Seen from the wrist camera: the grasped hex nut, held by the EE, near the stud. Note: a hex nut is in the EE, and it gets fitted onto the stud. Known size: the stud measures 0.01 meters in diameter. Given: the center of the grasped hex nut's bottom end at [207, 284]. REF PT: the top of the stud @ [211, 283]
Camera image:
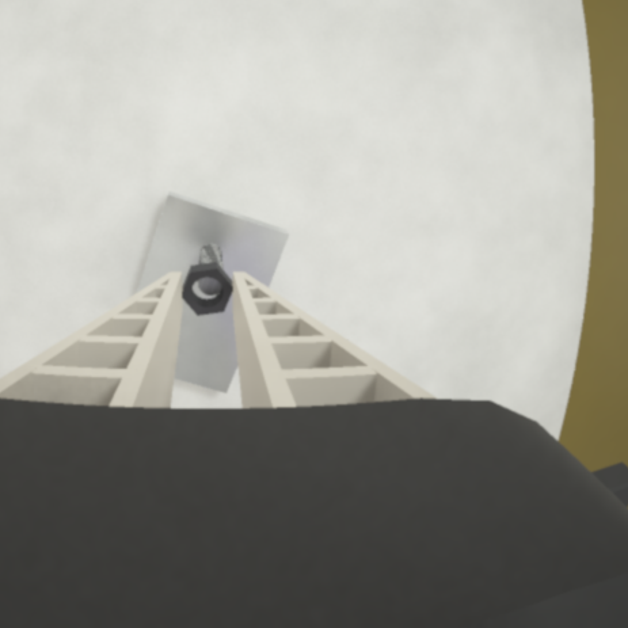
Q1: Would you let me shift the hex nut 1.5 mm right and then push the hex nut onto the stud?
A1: Yes. It's already straight, so go ahead.
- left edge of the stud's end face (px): [197, 283]
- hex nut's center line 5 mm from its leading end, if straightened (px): [206, 289]
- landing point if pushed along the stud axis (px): [207, 283]
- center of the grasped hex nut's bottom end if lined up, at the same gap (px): [211, 284]
